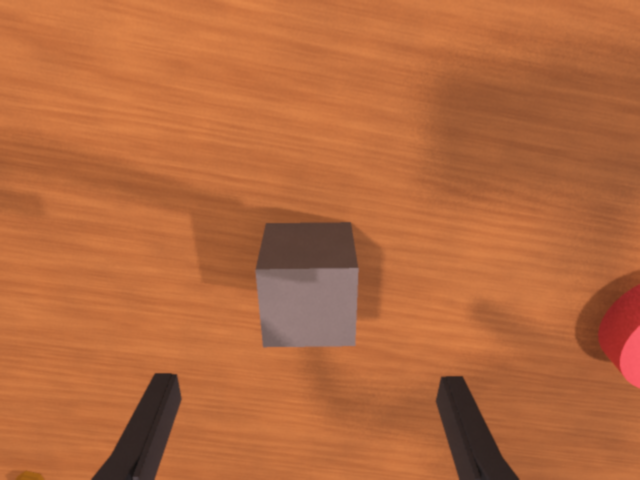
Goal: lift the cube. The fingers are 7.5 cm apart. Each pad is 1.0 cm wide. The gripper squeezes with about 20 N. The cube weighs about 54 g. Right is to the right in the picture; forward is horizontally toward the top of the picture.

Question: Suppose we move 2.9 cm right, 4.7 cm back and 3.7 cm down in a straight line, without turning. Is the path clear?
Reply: Yes.
